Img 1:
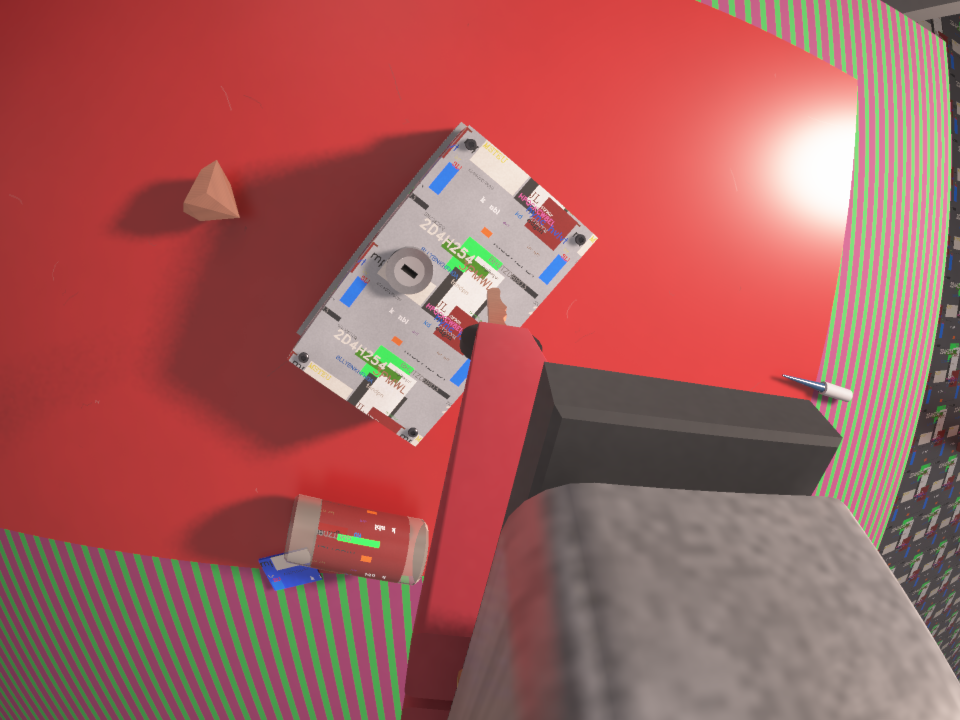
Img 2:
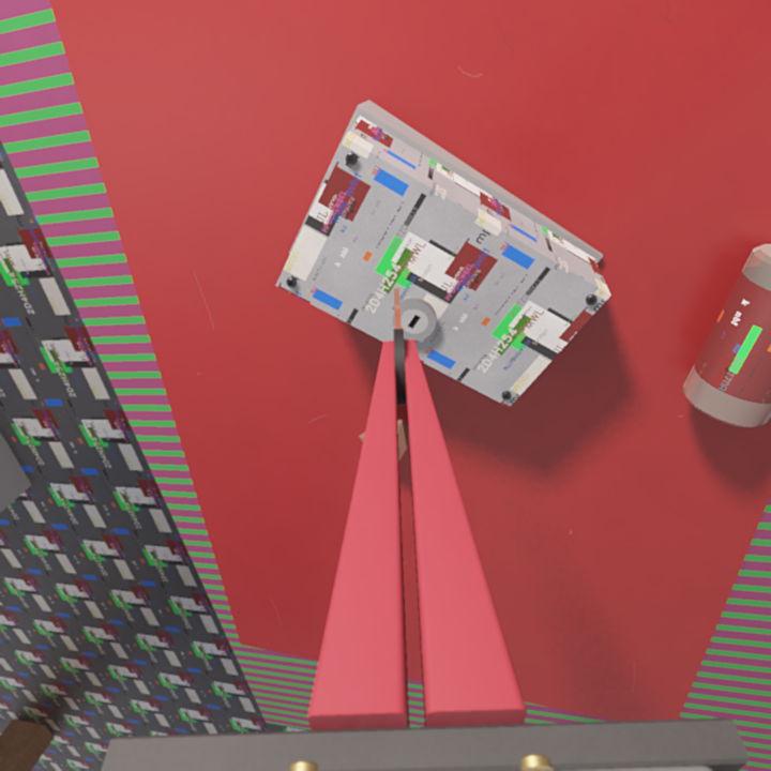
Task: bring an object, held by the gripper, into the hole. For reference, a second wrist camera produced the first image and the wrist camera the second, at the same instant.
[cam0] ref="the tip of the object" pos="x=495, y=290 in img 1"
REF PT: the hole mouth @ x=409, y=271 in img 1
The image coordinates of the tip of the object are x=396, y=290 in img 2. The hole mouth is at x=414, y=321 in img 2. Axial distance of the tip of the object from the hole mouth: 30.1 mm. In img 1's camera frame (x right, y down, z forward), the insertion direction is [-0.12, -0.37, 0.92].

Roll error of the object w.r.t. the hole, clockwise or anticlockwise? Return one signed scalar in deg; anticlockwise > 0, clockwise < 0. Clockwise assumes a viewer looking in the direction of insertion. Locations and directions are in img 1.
+31.2

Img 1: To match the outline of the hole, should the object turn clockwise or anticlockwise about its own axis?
clockwise

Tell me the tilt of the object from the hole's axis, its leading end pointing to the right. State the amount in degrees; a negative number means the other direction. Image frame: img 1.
+5.7

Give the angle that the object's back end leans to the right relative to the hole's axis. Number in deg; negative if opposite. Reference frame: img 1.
-5.7

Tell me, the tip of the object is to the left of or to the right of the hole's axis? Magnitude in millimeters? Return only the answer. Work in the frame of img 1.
30.1 mm right

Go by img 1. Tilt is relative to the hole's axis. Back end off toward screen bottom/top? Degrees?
Toward screen bottom, 5.9°
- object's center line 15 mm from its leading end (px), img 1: x=497, y=306
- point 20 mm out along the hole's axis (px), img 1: x=408, y=283
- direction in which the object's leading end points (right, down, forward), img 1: [-0.02, -0.46, 0.89]
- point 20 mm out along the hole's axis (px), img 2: x=410, y=346
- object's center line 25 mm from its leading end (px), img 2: x=398, y=330
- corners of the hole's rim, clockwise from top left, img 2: x=415, y=314, x=420, y=317, x=412, y=328, x=407, y=326
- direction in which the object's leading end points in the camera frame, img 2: [-0.01, -0.65, 0.76]
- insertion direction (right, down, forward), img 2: [0.11, -0.59, 0.80]
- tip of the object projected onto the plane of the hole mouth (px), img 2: x=403, y=256
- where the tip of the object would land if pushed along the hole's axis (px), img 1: x=485, y=271
